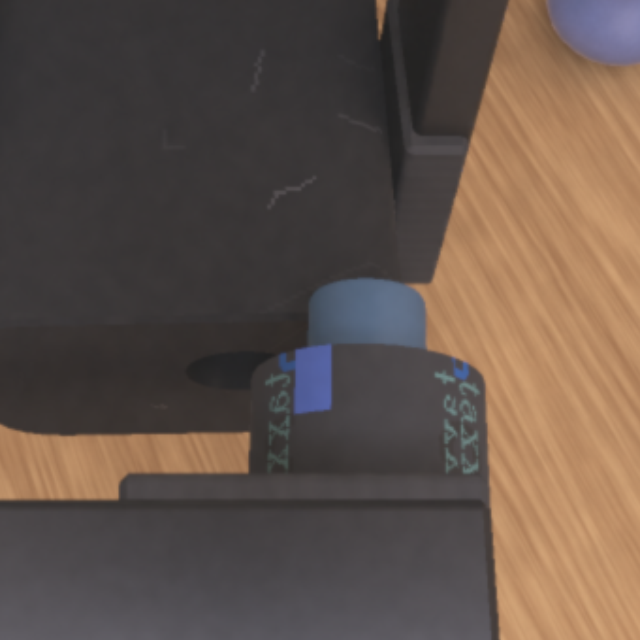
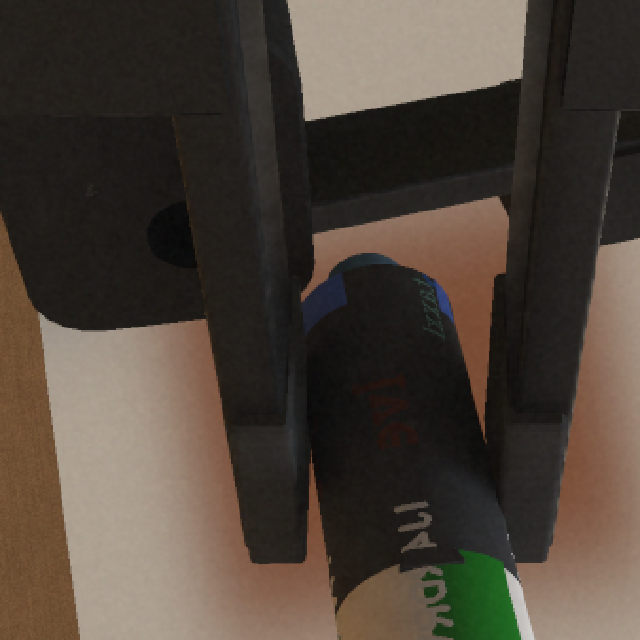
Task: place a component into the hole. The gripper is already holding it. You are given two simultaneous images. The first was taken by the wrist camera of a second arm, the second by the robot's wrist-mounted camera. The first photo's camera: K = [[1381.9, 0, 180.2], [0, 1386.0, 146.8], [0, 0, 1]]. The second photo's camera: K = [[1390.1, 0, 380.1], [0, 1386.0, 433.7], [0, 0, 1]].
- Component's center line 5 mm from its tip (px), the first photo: [367, 368]

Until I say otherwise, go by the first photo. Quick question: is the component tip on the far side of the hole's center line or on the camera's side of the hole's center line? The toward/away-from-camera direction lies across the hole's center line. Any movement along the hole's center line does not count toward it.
Camera's side

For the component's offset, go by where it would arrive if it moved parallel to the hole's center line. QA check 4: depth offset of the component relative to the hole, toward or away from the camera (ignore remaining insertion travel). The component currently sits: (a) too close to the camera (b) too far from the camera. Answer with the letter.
a

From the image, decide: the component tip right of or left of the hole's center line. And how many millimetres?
Right, 10 mm

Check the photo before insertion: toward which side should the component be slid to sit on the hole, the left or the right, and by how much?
The left, 10 mm
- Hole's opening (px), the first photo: [242, 371]
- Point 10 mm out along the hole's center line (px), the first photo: [246, 494]

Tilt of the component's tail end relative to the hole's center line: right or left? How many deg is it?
Left, 4°

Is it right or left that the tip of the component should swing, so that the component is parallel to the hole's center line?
Left
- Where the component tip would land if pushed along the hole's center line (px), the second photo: [363, 276]
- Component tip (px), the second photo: [364, 281]
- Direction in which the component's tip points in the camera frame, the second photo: [-0.14, -0.76, 0.64]
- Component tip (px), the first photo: [366, 300]
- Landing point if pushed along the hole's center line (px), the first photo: [366, 292]
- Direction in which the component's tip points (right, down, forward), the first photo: [0.06, -0.88, 0.47]
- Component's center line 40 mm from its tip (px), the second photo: [429, 607]
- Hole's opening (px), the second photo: [195, 235]
